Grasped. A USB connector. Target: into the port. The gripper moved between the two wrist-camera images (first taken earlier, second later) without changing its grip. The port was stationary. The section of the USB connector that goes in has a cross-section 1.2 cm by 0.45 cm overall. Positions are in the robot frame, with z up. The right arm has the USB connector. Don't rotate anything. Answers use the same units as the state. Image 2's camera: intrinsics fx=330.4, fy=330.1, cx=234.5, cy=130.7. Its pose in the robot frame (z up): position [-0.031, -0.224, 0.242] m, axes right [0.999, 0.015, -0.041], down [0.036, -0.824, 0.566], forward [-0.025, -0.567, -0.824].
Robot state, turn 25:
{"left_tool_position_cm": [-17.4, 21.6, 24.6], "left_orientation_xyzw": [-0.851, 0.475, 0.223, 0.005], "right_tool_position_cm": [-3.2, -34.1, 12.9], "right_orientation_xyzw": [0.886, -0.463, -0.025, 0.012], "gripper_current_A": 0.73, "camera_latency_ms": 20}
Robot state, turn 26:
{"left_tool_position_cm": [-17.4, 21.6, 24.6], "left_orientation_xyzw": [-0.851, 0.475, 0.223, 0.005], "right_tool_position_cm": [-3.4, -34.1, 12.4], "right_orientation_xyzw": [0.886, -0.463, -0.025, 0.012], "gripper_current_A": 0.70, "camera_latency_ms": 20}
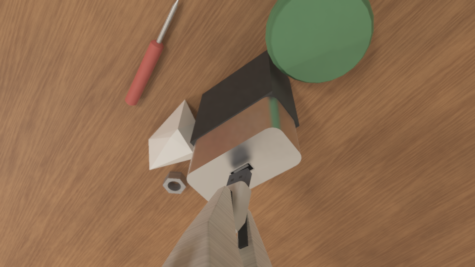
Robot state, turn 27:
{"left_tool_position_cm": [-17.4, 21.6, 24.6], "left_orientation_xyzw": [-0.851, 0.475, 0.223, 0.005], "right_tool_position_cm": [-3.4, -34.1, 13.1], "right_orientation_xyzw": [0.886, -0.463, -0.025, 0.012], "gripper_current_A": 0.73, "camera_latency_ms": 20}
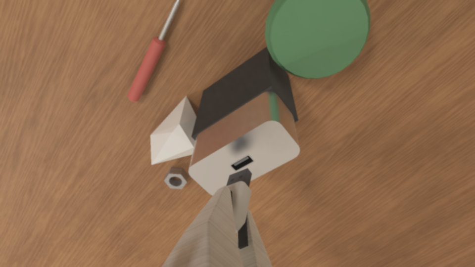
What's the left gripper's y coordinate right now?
21.6 cm
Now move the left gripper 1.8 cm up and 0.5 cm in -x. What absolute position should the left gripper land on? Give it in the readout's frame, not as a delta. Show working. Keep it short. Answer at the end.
Now at [-17.4, 21.6, 24.6]
Move by [-0.5, 0.0, 1.8]
x: -17.4 - 0.5 = -17.9
y: 21.6 + 0.0 = 21.6
z: 24.6 + 1.8 = 26.4
So: [-17.9, 21.6, 26.4]
